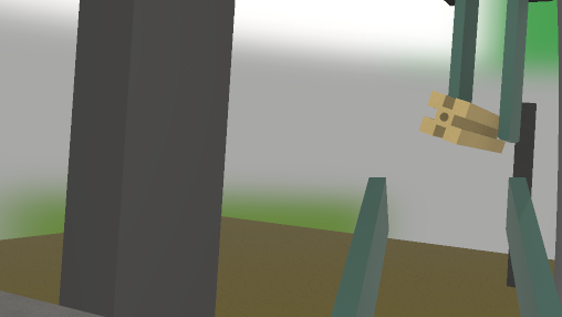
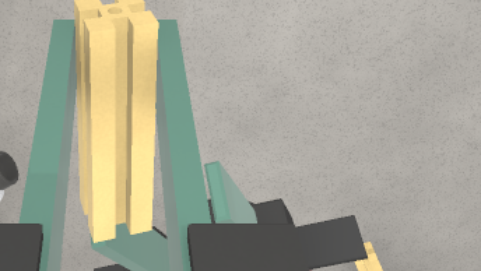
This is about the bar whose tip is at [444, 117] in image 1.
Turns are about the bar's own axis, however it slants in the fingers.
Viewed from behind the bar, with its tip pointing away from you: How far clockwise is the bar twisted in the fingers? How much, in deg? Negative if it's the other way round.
-15.5
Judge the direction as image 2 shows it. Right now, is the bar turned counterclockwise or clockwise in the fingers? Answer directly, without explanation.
counterclockwise
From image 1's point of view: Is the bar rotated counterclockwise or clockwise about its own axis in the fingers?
clockwise
